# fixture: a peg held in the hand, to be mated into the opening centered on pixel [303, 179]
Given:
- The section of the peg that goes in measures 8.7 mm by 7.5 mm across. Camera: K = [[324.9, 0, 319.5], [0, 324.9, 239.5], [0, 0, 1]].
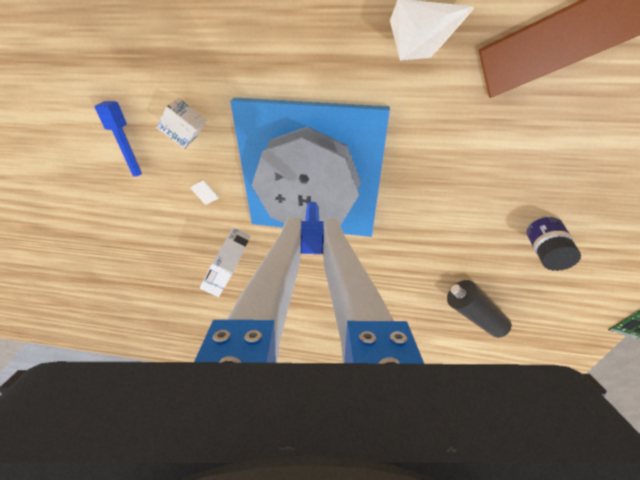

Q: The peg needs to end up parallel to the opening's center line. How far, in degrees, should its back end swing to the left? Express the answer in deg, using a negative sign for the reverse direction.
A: 4
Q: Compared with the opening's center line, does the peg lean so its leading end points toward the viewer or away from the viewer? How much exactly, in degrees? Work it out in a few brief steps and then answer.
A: If it were straight, the peg would be seen about 37° from end-on
It's seen about 18° from end-on
Its back end leans 37 - 18 = 19° toward the viewer, so its leading end points away from the viewer
Answer: Away, 19°
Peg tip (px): (312, 206)
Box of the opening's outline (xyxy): [298, 174, 309, 183]
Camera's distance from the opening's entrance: 24.8 cm
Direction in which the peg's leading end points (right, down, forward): [-0.02, -0.40, 0.92]
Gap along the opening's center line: 26.9 mm
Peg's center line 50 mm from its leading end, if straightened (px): (297, 256)
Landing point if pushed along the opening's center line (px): (319, 186)
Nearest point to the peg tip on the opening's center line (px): (296, 199)
